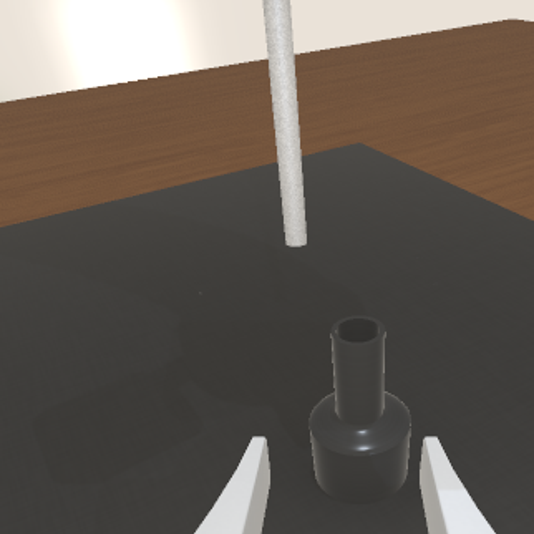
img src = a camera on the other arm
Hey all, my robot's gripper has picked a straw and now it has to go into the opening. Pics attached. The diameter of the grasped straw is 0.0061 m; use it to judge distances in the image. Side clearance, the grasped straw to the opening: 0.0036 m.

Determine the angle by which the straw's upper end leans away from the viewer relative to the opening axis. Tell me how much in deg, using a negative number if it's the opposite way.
4

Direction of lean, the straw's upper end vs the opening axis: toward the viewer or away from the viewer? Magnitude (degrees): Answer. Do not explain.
away, 4 degrees

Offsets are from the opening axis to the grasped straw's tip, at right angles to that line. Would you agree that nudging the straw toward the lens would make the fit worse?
No

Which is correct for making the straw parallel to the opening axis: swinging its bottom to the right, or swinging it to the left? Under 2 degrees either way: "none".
none

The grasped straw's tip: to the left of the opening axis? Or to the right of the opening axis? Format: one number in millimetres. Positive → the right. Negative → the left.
-16

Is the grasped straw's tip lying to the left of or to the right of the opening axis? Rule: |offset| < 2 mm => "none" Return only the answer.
left

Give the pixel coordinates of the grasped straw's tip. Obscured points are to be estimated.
[296, 242]

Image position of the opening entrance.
[358, 330]

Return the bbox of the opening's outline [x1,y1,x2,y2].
[336, 318, 379, 342]

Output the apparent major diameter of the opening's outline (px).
44 px

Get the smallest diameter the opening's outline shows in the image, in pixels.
24 px

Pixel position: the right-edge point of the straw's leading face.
[306, 242]

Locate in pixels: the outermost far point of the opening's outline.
[356, 318]

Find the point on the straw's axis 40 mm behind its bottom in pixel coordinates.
[281, 63]

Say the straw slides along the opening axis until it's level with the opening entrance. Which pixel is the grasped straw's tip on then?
[303, 310]

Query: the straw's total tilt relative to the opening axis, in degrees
4 degrees
